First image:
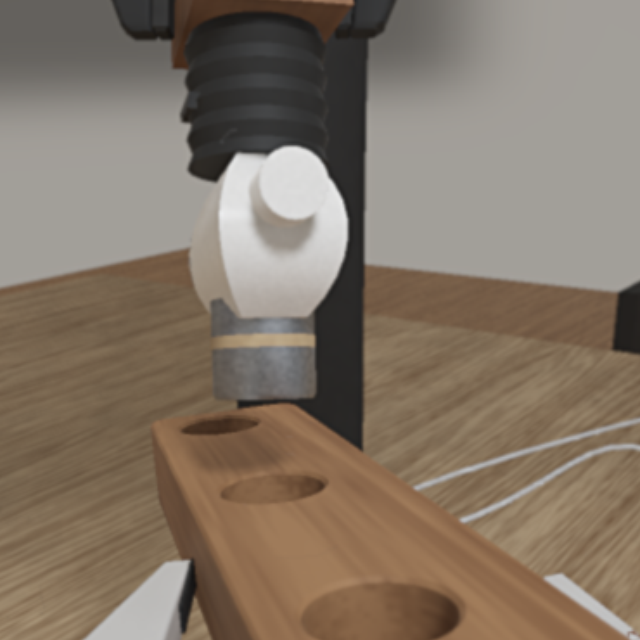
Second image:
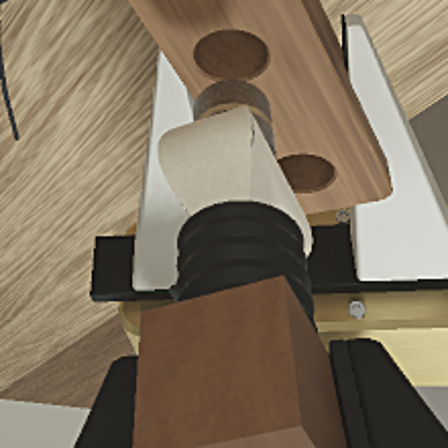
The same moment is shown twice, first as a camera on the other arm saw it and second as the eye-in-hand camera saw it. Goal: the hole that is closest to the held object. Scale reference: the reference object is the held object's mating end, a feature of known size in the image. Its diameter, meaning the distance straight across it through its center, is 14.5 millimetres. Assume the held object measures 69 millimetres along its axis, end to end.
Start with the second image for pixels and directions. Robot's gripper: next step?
Tilt the held object's back end 11° away from the camera, pivoting on its leading end. Then push it straight in.
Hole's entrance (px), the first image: [272, 485]
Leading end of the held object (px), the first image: [264, 398]
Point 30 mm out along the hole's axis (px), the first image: [254, 276]
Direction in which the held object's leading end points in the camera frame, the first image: [0.03, 1.00, 0.04]
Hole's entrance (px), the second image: [230, 57]
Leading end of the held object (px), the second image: [231, 107]
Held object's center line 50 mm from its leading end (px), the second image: [247, 350]
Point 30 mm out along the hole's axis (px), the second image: [233, 186]
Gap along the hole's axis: 13 mm
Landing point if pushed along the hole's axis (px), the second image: [230, 56]
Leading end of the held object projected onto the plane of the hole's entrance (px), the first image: [272, 485]
